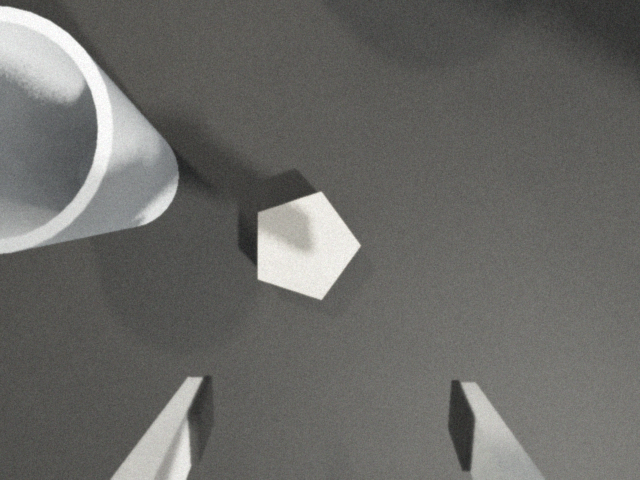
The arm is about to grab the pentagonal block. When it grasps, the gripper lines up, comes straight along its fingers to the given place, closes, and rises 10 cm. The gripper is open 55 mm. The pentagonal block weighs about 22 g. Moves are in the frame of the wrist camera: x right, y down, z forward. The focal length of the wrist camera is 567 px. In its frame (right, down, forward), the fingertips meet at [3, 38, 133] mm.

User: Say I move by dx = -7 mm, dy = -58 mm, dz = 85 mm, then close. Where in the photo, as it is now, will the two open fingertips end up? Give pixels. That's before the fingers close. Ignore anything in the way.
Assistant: [237, 186] and [381, 187]

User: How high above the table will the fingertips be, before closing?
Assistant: 18 mm

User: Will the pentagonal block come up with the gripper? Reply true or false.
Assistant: false

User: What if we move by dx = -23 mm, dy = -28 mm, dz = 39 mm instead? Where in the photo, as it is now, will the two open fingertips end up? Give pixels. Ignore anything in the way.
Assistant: [162, 272] and [344, 274]
